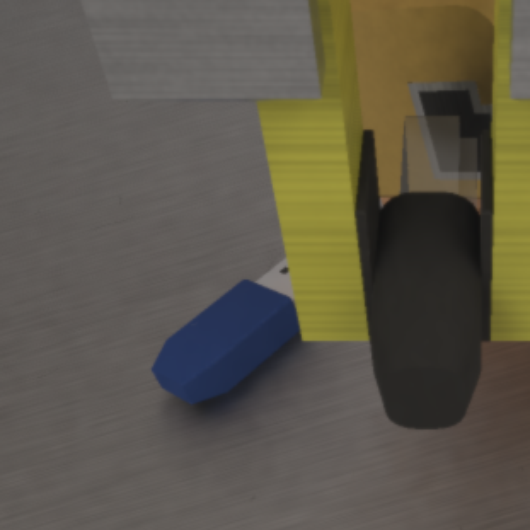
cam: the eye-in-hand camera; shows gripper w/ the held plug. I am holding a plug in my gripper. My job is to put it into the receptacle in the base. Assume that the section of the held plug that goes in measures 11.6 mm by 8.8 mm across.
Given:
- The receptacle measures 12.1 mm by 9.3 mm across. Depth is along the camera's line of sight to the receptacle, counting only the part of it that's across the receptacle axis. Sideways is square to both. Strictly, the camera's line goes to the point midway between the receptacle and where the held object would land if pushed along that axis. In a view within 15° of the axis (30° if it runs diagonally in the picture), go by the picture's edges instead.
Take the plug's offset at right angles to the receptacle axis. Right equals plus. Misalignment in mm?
-1 mm

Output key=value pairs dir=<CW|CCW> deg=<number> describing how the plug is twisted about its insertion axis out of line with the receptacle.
dir=CW deg=14

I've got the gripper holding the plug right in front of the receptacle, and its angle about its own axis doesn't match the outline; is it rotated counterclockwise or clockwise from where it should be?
It's rotated 14° clockwise from where it should be.

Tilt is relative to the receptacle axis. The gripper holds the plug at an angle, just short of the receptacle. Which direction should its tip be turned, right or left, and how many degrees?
Right, 19 degrees

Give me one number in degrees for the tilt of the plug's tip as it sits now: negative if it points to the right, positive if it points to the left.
+19°

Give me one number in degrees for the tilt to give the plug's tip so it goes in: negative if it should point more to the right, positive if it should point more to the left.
-19°
